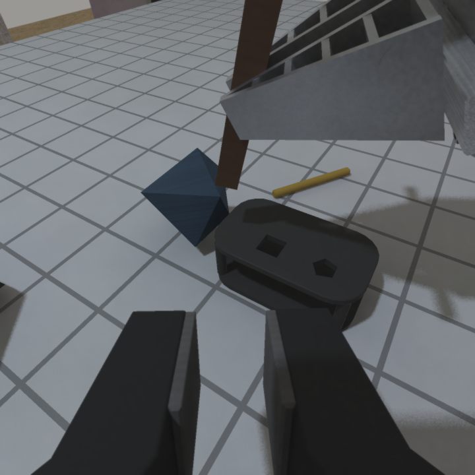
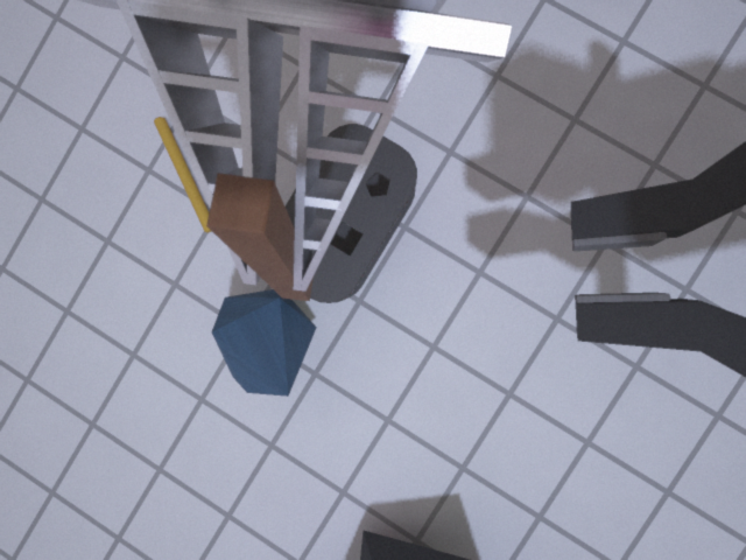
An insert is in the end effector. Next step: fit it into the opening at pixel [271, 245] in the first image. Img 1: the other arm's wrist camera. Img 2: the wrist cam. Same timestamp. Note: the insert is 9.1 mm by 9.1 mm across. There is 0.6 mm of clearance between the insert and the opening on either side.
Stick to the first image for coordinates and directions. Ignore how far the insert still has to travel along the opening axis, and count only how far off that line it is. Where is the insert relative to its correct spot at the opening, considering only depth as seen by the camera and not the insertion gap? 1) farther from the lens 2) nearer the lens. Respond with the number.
1

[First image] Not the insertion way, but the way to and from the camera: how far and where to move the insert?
12.1 mm closer to the camera

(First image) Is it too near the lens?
No

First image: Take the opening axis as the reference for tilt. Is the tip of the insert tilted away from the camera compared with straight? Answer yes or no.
yes

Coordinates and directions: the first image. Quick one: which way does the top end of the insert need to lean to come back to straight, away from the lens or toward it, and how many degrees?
Away from the lens, 7°

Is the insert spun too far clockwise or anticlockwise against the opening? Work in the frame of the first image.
anticlockwise

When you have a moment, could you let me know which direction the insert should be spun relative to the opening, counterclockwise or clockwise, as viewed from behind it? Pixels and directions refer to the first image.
Clockwise

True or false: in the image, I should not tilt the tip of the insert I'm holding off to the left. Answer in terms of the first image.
True

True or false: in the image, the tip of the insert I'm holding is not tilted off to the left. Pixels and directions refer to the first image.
False

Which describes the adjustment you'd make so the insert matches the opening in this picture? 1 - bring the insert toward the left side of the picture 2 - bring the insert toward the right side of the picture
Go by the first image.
2

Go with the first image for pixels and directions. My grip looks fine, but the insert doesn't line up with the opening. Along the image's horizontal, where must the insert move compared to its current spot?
To the right of it.
